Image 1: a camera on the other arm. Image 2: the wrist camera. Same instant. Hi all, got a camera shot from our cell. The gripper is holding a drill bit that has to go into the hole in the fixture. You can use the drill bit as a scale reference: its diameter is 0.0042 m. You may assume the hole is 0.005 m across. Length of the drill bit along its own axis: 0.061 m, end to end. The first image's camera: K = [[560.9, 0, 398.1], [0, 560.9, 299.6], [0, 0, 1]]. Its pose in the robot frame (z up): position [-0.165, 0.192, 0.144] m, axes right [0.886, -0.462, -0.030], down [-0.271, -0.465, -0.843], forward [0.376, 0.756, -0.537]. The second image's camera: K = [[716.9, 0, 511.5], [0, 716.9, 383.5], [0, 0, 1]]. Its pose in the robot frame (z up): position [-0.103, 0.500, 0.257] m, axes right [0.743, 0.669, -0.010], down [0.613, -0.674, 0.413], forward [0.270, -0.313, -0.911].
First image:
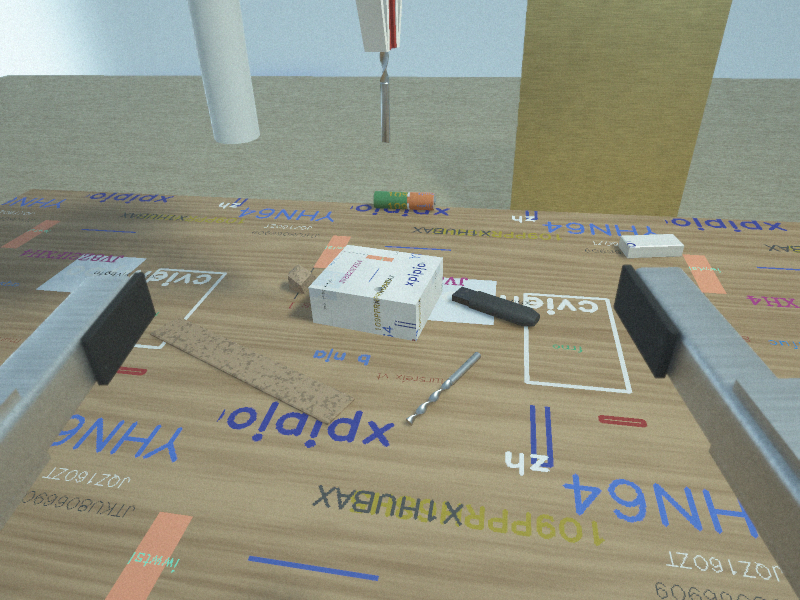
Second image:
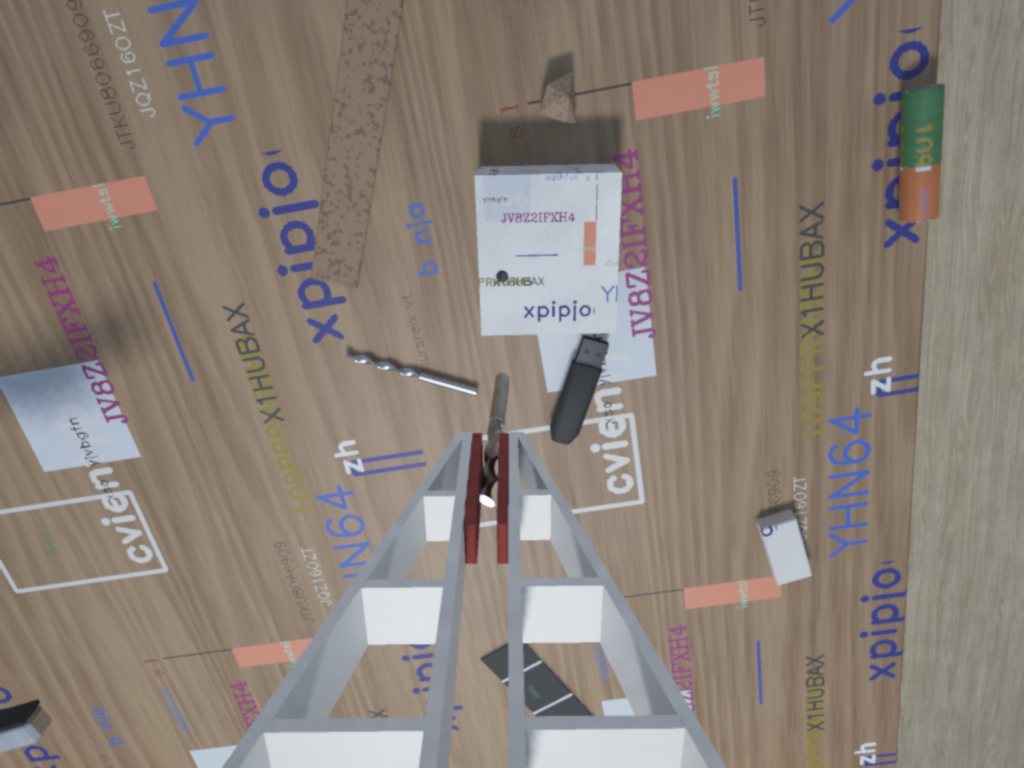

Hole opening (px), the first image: [378, 289]
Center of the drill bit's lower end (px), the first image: [386, 141]
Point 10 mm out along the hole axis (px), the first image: [377, 273]
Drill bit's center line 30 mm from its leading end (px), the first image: [384, 76]
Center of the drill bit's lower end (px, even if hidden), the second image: [502, 378]
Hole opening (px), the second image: [502, 276]
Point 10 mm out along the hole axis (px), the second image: [501, 283]
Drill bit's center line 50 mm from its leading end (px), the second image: [490, 472]
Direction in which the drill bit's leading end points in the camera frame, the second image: [0.05, -0.44, 0.89]
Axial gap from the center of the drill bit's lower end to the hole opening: 83 mm
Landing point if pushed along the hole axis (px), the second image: [507, 294]
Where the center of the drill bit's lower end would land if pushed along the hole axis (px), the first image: [392, 289]
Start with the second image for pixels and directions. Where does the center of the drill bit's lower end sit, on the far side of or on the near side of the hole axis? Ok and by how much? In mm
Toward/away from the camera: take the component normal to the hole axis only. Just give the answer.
Far side, 7 mm
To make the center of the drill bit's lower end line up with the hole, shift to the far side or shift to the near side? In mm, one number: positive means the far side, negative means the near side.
-7
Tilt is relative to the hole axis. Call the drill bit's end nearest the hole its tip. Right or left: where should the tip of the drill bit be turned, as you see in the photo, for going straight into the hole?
left
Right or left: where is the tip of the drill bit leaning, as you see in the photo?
right
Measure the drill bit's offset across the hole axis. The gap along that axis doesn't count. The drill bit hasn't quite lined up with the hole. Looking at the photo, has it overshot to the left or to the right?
It has overshot to the right.
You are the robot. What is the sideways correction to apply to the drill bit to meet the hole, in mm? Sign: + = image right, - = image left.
-2 mm
